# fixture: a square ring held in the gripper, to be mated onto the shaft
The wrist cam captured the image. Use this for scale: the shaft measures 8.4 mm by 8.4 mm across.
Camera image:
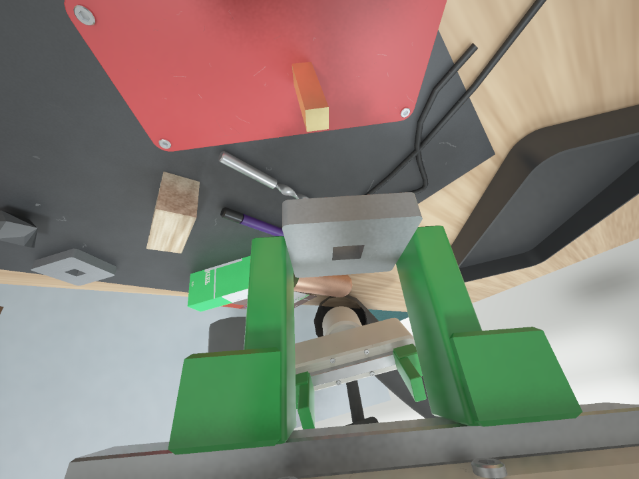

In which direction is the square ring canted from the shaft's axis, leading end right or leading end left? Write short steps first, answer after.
Leading end at (344, 230)
10 mm back along its center line: (348, 260)
If it were straight, that would be at (353, 259)
The difference has a component of 4.6 px left
At about 3.5 px/mm, that's 4.6 / 3.5 = 1.3 mm
Its tail end leans asin(1.3 / 10) = 7° that way, so its leading end points right
=> right
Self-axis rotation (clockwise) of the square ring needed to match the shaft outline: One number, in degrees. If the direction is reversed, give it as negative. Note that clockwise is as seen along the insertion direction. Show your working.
Across its leading end, its midline runs from (289, 234) to (398, 227)
Matched to the shaft, that would run from (289, 234) to (398, 227)
So it's rolled about 0°
=> 0
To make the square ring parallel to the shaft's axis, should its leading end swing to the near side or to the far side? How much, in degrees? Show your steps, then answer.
Leading end at (344, 230)
10 mm back along its center line: (348, 260)
If it were straight, that would be at (353, 259)
The difference has a component of 0.3 px to the far side
At about 1.56 px/mm, that's 0.3 / 1.56 = 0.2 mm
Its tail end leans asin(0.2 / 10) = 1° that way, so its leading end points to the near side
=> 1° to the far side
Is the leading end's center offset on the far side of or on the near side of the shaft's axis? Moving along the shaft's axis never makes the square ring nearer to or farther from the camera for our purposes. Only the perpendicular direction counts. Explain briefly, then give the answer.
Leading end at (344, 230), shaft at (317, 119)
Gap along the axis ≈ 43.0 mm
Pushed straight on, it lands at (318, 144)
Its miss has a component of 23.0 px to the far side
Scale that way ≈ 2.32 px/mm
Offset = 23.0 / 2.32 = 9.9 mm
=> far side
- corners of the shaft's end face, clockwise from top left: (305, 110), (328, 107), (328, 128), (306, 131)
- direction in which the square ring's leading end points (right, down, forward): [-0.07, -0.87, 0.49]
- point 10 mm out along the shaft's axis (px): (322, 136)
